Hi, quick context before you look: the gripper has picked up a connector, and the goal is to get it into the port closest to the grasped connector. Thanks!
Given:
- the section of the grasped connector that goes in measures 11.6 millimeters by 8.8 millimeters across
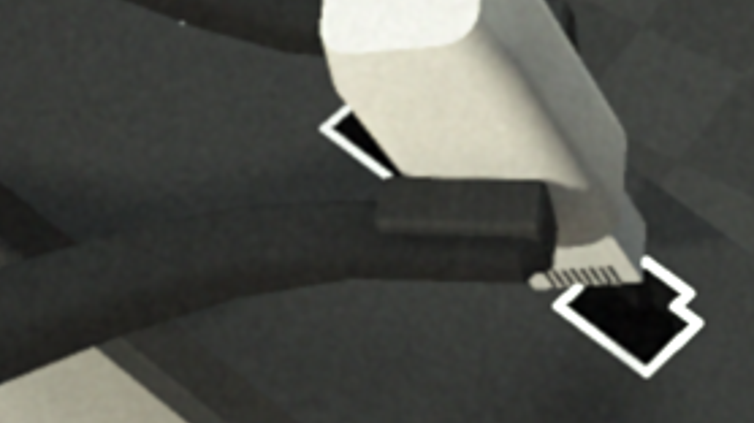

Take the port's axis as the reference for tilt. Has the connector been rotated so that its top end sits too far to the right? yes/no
no

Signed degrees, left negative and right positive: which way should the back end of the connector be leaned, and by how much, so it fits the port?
+12°

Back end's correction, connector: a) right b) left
a

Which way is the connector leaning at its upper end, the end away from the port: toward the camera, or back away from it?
Toward the camera

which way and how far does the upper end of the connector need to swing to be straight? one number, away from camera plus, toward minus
+3°

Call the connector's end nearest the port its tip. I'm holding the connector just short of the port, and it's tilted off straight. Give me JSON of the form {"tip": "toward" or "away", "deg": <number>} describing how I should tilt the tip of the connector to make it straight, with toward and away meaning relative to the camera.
{"tip": "toward", "deg": 3}

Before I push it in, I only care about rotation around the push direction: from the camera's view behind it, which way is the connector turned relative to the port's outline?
Counterclockwise

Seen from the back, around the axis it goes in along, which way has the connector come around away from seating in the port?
Counterclockwise

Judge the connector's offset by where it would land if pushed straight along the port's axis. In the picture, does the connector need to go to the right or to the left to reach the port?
It needs to go to the right.
